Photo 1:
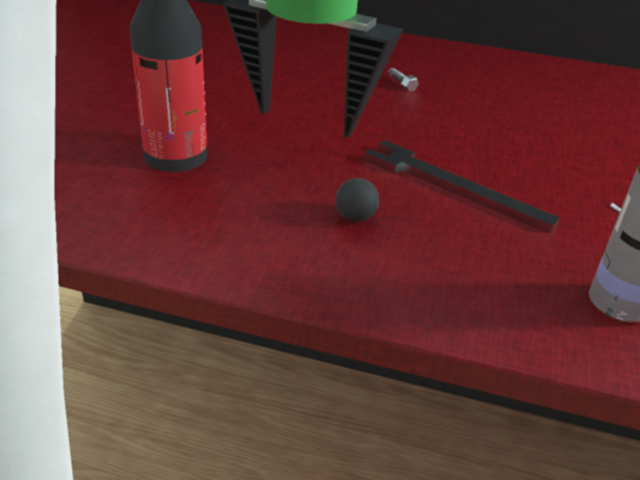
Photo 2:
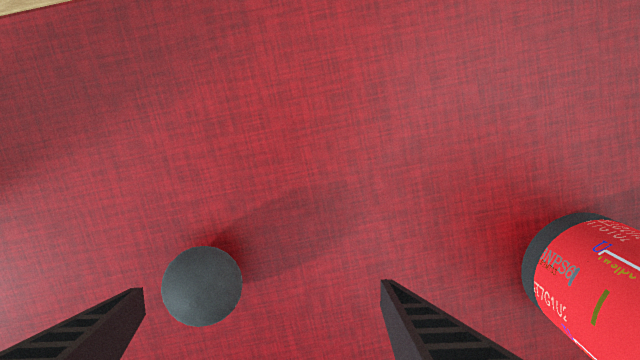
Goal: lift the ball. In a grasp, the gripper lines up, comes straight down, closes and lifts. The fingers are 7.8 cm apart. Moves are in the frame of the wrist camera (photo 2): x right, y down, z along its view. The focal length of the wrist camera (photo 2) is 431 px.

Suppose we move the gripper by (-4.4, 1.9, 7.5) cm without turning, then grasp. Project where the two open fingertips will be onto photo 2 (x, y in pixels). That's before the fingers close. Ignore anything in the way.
(118, 297) and (273, 291)

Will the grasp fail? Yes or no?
Yes
